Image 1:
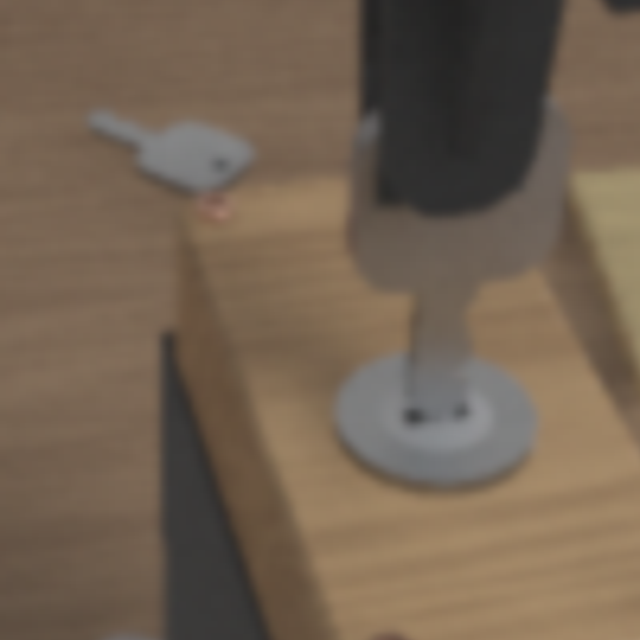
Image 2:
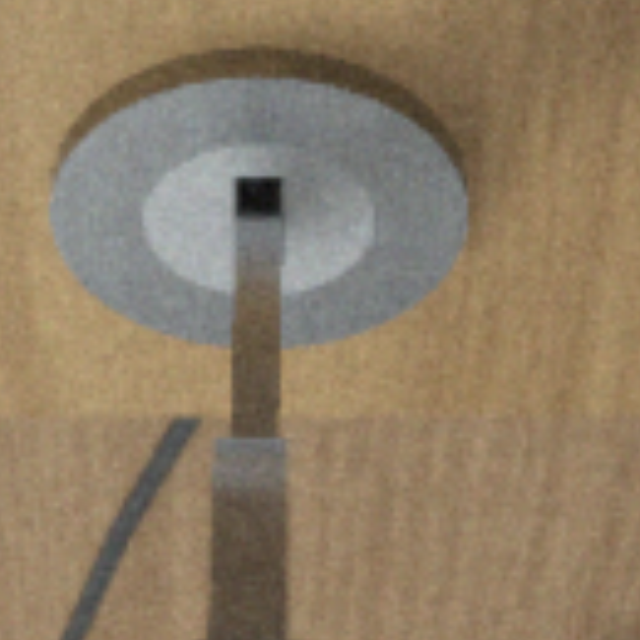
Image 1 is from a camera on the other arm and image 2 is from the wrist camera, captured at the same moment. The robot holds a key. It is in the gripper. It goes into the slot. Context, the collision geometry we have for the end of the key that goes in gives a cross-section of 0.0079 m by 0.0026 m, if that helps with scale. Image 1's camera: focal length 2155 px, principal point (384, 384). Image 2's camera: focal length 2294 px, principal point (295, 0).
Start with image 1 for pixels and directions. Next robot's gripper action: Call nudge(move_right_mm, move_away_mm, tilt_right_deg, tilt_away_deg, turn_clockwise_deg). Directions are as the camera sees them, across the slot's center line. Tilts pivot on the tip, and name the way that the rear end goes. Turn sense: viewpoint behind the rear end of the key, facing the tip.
nudge(0.0, 0.0, 0, 0, 0)
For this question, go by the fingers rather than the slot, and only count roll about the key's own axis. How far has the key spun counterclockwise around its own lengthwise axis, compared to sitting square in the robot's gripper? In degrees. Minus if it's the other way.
0
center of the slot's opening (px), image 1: (436, 413)
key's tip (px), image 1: (436, 413)
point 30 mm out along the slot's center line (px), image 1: (455, 216)
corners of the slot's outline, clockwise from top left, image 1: (401, 411), (464, 401), (471, 416), (408, 426)
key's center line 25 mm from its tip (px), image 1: (452, 250)
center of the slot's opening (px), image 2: (259, 222)
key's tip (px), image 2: (259, 224)
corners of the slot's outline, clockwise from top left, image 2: (233, 177), (283, 177), (283, 265), (236, 265)
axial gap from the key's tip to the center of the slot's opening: 0.01 cm
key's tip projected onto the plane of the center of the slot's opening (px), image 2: (259, 222)
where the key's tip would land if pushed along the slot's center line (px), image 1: (436, 413)
